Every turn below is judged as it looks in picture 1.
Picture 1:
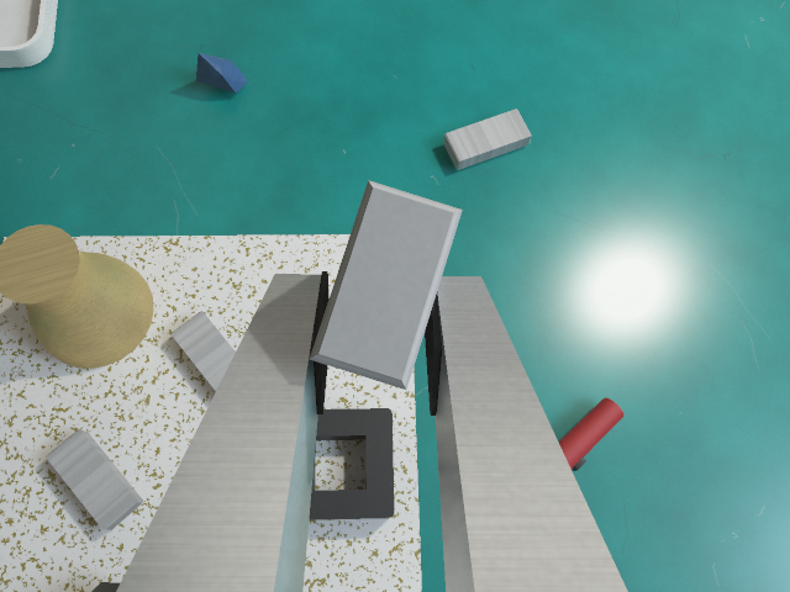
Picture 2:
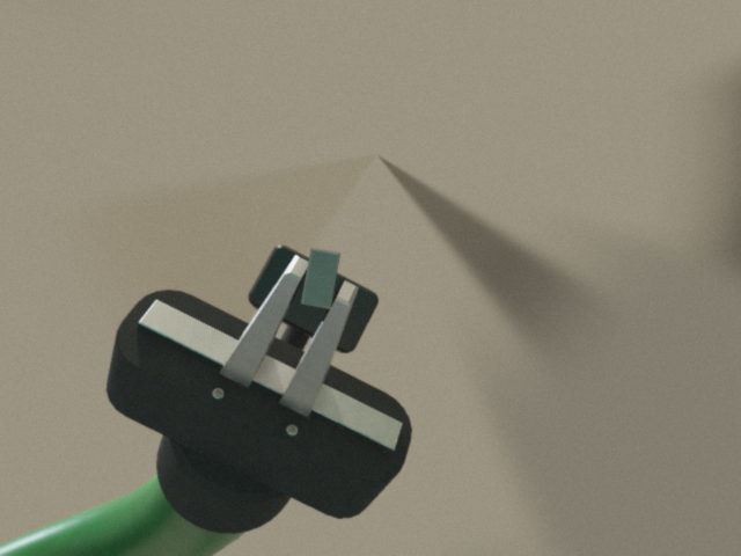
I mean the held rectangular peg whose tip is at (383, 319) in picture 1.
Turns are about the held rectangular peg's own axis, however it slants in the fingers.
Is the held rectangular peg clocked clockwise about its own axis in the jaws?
yes

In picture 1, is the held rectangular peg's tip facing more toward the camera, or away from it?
away

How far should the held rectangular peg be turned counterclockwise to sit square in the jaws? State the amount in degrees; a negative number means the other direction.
+17
